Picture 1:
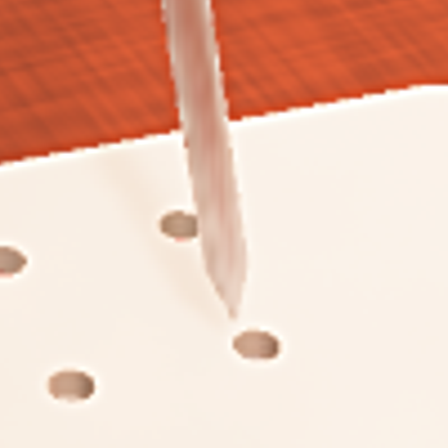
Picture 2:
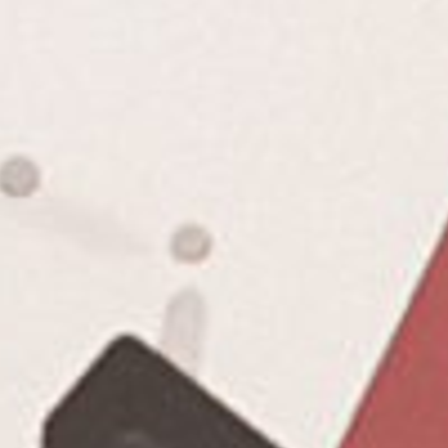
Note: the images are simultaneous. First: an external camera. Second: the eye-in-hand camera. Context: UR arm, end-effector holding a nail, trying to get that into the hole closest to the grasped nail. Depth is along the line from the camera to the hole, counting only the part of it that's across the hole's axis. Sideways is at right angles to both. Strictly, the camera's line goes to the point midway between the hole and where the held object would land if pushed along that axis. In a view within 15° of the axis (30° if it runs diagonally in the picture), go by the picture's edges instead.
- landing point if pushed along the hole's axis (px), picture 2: [186, 274]

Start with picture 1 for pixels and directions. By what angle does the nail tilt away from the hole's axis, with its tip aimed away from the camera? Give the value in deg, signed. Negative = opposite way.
-2

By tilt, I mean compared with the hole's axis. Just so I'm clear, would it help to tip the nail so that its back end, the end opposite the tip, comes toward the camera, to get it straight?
Yes
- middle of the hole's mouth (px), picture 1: [256, 345]
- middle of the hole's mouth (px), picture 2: [190, 243]

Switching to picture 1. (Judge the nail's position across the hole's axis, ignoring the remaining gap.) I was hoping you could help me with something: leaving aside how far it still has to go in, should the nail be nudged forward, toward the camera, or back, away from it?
back
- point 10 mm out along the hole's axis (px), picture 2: [203, 266]
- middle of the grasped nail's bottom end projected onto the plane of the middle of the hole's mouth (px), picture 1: [229, 358]
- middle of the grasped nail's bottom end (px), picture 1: [234, 318]
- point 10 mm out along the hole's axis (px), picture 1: [266, 268]
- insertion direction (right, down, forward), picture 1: [-0.07, 0.80, 0.60]
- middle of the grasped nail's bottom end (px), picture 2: [192, 287]
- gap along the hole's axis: 5 mm
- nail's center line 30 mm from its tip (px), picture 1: [194, 58]

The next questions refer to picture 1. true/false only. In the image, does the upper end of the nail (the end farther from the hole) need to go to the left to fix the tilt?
false
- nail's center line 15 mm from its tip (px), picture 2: [180, 343]
